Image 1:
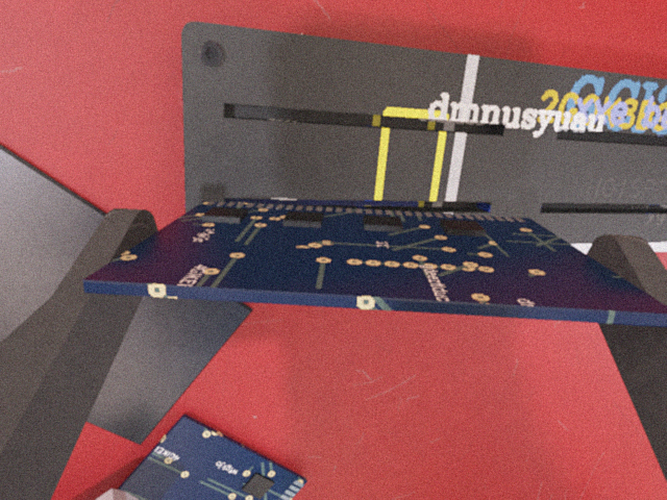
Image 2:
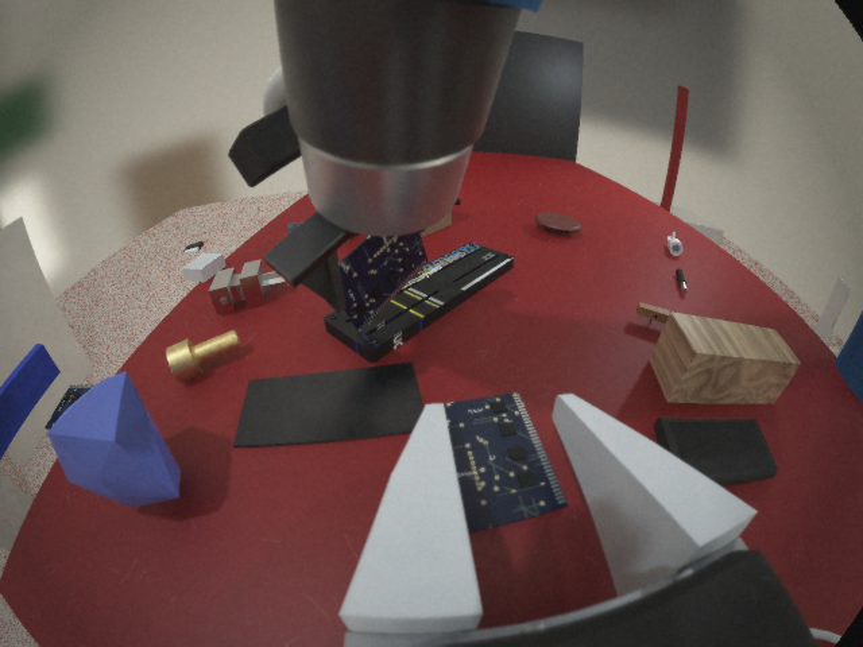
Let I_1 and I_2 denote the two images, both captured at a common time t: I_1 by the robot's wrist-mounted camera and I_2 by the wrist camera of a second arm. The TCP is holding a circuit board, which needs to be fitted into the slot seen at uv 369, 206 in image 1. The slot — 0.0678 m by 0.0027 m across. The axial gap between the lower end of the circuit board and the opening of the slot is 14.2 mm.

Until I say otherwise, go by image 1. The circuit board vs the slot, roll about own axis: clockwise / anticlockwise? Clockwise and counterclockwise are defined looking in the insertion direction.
anticlockwise
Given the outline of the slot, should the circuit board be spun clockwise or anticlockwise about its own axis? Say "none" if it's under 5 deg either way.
none
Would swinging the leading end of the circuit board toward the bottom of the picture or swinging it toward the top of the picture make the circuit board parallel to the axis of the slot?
up
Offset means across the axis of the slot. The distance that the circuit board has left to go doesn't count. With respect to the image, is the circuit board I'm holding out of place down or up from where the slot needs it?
up
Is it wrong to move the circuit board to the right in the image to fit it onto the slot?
No
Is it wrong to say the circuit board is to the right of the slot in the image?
Yes
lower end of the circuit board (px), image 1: (365, 212)
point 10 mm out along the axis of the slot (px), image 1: (385, 216)
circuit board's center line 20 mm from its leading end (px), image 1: (368, 239)
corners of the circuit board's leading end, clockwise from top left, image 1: (210, 200), (523, 217), (521, 225), (211, 208)
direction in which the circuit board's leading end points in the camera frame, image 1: [0.04, -0.31, 0.95]
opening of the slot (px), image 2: (405, 310)
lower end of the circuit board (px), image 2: (395, 294)
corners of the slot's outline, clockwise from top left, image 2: (364, 333), (437, 289), (440, 291), (367, 335)
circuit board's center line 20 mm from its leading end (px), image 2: (385, 271)
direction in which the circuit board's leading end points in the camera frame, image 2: [0.25, 0.61, 0.75]
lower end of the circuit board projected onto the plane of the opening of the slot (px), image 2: (396, 313)
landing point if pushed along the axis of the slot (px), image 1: (343, 198)
